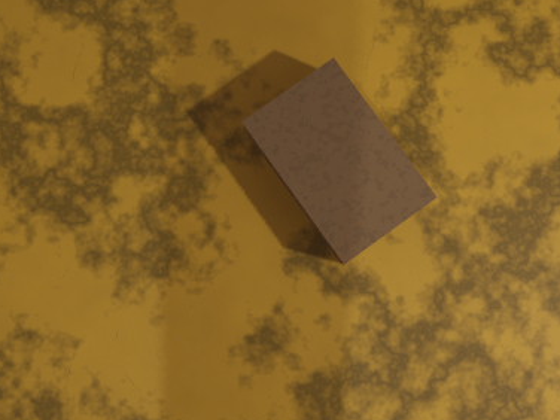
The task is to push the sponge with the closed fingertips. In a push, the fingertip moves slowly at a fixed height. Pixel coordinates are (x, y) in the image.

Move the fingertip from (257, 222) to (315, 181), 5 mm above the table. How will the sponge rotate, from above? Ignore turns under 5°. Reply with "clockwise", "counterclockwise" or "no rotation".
no rotation
